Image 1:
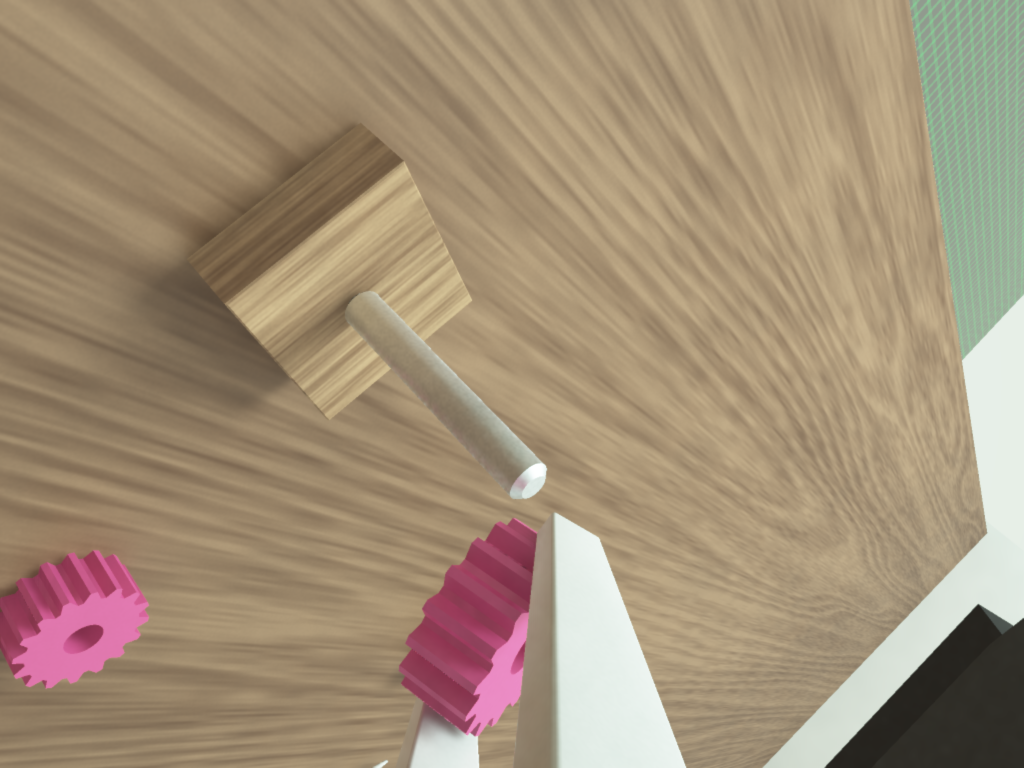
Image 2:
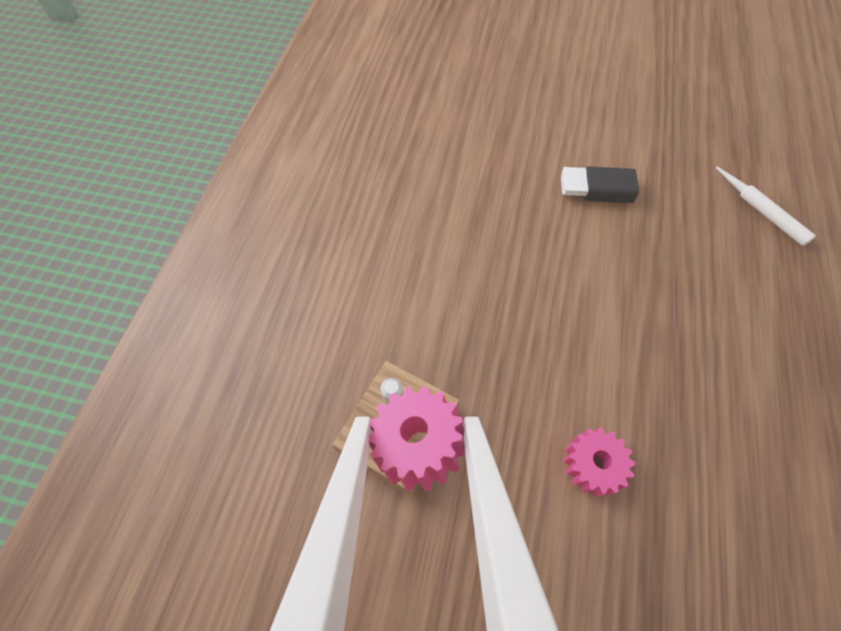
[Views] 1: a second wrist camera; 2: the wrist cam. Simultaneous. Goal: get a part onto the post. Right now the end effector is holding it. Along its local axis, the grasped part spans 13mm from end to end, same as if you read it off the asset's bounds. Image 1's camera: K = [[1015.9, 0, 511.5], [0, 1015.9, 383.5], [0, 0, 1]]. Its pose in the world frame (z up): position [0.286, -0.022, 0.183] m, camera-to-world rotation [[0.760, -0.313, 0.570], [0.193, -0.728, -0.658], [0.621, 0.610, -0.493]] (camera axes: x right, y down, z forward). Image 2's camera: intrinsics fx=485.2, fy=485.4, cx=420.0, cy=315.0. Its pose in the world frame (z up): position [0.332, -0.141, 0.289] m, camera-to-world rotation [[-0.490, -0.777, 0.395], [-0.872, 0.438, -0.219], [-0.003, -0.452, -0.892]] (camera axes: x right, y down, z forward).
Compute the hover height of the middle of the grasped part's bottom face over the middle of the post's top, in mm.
15.2 mm
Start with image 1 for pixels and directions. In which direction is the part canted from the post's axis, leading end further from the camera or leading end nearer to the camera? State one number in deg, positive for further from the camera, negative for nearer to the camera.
-5.3
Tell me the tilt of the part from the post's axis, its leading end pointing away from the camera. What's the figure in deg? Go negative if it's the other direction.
-5.3
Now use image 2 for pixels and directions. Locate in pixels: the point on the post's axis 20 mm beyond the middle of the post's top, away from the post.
[388, 369]
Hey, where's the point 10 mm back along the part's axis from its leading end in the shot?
[415, 433]
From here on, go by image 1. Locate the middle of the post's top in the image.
[533, 487]
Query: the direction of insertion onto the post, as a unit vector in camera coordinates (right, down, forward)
[-0.62, -0.61, 0.49]
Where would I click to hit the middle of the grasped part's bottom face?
[464, 603]
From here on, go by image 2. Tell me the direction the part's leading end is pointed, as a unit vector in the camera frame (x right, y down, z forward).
[0.17, 0.60, 0.78]
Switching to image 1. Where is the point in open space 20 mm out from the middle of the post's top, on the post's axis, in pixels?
[604, 561]
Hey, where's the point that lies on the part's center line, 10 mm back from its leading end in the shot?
[513, 637]
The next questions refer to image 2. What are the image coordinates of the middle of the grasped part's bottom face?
[420, 445]
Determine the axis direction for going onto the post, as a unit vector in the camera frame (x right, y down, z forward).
[0.00, 0.45, 0.89]
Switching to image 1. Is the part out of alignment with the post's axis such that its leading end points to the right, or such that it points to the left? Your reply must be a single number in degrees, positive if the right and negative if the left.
-13.6
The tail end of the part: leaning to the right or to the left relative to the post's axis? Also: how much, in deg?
Right, 13.6°
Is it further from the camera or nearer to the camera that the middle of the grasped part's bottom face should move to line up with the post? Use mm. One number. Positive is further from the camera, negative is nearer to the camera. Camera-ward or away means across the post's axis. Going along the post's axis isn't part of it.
+18.1
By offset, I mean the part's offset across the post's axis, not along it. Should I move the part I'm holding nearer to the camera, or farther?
I should move it farther.
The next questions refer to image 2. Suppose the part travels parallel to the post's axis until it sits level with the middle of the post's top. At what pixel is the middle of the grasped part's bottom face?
[420, 453]
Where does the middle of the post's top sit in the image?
[391, 386]
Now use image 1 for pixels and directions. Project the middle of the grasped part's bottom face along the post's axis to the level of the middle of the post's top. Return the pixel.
[410, 539]
